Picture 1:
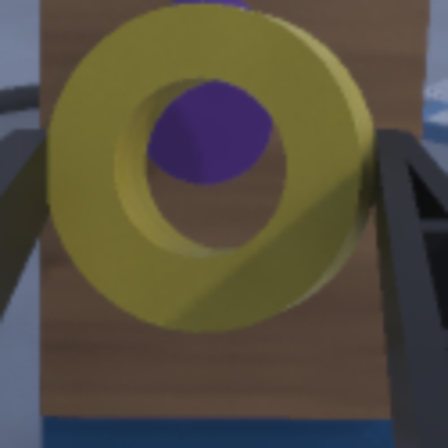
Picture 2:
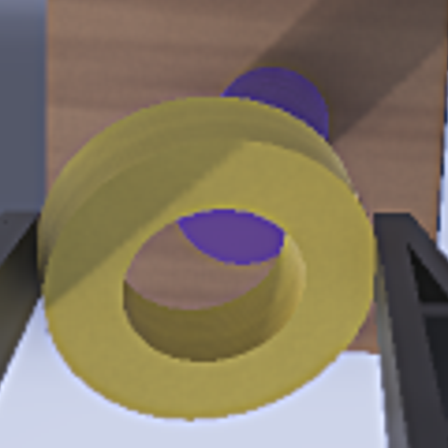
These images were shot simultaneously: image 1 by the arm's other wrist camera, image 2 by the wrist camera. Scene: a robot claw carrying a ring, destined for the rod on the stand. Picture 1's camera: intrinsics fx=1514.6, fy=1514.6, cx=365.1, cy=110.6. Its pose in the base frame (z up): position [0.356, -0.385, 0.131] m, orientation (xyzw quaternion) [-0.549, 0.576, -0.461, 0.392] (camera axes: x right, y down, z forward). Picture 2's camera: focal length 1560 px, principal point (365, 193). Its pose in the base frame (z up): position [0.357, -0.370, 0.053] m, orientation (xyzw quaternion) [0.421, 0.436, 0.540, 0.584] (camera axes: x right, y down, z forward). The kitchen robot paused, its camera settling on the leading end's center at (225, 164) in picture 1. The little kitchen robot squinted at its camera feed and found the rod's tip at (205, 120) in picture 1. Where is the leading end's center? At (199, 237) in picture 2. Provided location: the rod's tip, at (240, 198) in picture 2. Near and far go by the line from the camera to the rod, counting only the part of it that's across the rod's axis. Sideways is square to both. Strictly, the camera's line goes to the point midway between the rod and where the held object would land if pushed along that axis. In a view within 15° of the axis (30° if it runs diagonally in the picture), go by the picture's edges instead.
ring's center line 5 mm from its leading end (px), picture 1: (208, 166)
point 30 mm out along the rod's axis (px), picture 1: (200, 233)
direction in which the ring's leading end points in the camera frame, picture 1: [0.19, 0.01, 0.98]
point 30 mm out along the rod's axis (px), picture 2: (193, 310)
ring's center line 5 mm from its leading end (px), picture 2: (209, 270)
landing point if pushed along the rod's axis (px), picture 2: (219, 195)
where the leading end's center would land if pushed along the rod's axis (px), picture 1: (225, 122)
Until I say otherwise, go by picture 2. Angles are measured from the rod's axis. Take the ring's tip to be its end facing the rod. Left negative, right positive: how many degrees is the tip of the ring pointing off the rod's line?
-21°
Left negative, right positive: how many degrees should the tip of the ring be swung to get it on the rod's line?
21°
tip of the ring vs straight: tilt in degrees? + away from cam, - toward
-8°
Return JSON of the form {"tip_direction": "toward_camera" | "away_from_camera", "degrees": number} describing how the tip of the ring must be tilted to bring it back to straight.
{"tip_direction": "away_from_camera", "degrees": 8}
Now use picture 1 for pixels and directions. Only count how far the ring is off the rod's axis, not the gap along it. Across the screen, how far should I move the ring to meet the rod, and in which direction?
1.9 mm to the left
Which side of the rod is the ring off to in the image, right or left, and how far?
Right, 1.9 mm
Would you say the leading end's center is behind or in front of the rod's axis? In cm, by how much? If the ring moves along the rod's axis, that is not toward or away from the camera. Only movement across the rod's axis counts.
behind, 0.02 cm
